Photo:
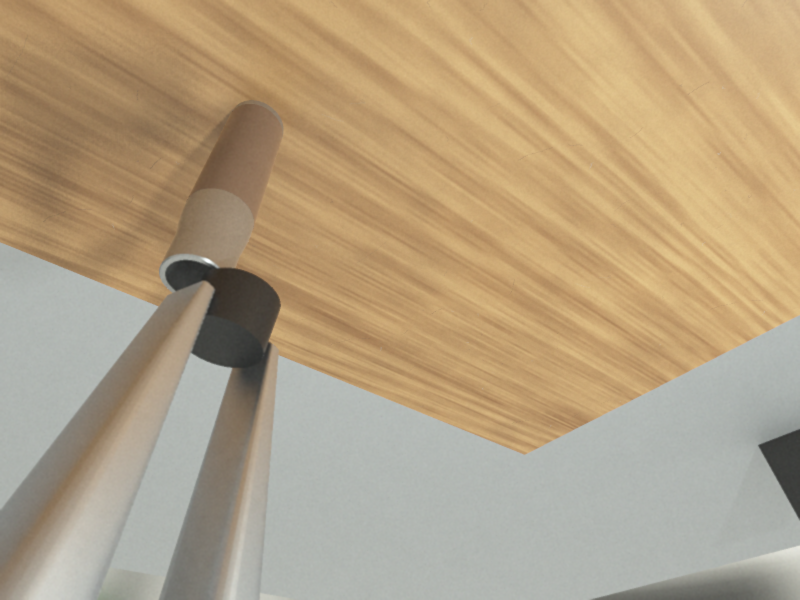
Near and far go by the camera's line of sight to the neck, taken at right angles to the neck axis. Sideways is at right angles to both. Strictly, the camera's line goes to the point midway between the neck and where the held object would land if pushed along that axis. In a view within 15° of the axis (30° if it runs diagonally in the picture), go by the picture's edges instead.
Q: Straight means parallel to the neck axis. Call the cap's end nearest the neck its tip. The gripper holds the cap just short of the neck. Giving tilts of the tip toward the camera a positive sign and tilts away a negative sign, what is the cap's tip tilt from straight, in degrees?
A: +6.0°

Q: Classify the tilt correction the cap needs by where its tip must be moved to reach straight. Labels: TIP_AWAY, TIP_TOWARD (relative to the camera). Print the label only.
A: TIP_AWAY

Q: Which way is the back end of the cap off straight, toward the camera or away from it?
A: Away from the camera, by 6.0°.

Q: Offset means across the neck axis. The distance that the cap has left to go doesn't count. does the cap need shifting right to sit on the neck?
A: no

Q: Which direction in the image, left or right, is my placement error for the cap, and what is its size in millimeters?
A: Right, 15.3 mm

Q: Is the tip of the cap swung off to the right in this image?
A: Yes.

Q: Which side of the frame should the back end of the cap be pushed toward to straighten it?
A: Right

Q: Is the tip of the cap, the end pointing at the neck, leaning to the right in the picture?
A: Yes
